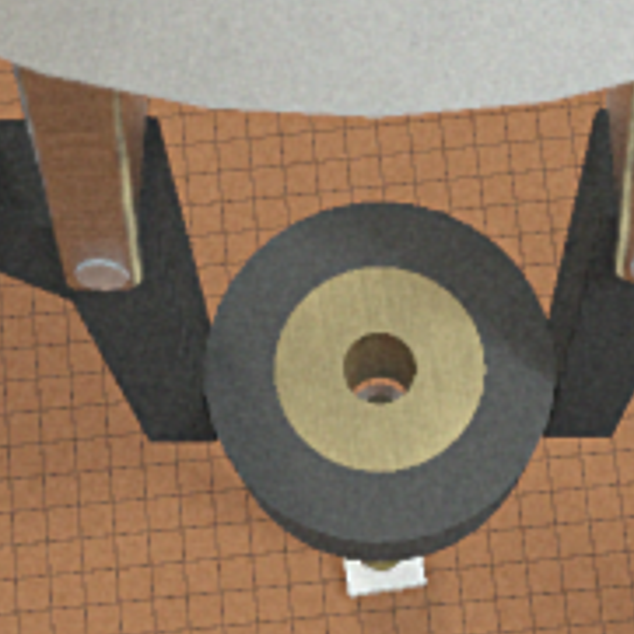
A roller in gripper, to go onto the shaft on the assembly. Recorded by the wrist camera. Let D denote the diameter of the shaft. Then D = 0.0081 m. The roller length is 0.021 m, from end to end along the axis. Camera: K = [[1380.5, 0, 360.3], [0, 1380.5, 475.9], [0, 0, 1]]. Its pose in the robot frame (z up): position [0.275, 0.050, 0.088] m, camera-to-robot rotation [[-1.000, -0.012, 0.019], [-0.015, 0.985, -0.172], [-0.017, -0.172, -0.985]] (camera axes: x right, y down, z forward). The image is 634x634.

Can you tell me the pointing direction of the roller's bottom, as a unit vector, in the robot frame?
[0.00, 0.00, -1.00]

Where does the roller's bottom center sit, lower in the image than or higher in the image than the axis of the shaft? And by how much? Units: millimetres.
0 mm

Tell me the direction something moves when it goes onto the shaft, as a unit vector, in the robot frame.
[0.00, 0.00, -1.00]

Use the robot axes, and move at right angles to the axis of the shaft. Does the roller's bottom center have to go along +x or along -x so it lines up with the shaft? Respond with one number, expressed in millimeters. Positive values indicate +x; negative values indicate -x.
0
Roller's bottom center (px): (380, 409)
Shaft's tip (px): (379, 411)
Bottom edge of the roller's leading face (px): (380, 563)
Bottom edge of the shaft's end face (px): (379, 428)
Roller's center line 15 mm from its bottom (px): (379, 381)
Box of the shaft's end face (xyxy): [362, 394, 397, 428]
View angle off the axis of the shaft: 12.6 degrees
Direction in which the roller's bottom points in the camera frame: [0.02, 0.17, 0.98]
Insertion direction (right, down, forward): [0.02, 0.17, 0.98]
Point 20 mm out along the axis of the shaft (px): (379, 372)

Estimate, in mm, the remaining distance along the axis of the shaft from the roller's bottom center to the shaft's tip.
Can't tell exactly from nearly end-on: about 0 to 15 mm. A side view would settle it.
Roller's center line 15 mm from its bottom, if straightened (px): (379, 381)
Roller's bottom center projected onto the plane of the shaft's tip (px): (380, 411)
